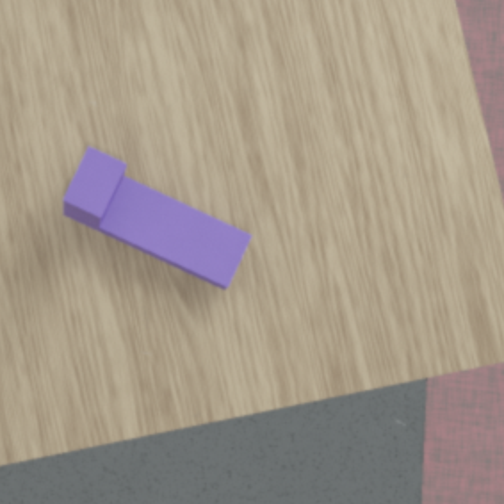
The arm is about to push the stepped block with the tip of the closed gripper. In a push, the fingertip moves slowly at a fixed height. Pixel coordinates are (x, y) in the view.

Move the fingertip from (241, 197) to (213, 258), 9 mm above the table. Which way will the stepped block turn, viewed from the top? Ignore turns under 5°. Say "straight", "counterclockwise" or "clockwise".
clockwise
